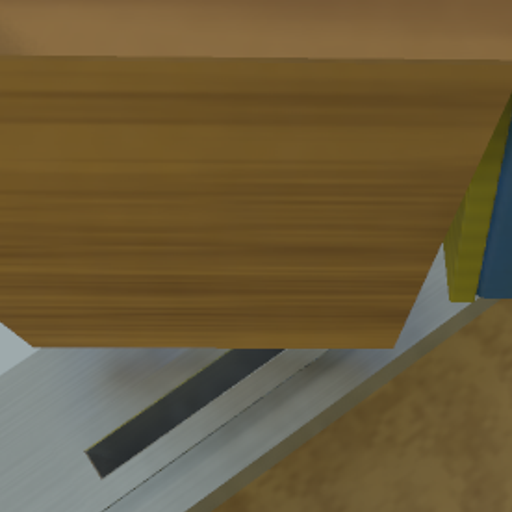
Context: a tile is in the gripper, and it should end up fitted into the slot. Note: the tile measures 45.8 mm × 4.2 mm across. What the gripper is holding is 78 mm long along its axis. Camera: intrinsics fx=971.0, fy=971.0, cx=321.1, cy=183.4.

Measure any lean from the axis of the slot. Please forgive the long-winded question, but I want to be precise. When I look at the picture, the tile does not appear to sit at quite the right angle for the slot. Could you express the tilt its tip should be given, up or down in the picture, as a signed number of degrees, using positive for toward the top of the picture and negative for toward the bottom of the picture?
+2°
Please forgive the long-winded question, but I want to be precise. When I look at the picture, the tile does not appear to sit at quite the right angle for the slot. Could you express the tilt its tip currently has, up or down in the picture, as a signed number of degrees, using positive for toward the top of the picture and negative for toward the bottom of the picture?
-2°
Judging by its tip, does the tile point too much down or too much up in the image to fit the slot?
down
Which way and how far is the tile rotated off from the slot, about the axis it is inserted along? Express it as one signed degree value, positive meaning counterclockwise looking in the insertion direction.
-35°
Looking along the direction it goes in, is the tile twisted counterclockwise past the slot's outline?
No.
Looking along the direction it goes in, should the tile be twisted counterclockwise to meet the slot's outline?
Yes.
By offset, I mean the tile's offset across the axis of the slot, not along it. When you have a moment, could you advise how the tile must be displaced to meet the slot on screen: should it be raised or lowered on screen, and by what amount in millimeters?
Lowered, 2.1 mm
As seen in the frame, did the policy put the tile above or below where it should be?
Above
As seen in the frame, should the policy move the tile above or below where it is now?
Below
